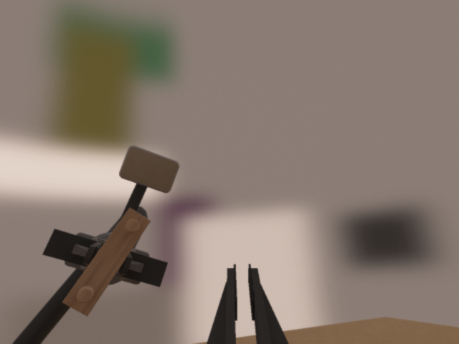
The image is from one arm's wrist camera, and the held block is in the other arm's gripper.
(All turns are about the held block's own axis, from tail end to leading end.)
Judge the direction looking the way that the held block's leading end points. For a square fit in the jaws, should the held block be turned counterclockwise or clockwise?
clockwise
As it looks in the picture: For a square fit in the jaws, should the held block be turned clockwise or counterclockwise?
counterclockwise
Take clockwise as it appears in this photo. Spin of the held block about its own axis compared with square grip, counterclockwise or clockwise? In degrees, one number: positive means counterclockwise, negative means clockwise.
-14
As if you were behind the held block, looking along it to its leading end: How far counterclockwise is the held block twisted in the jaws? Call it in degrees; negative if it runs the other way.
+14
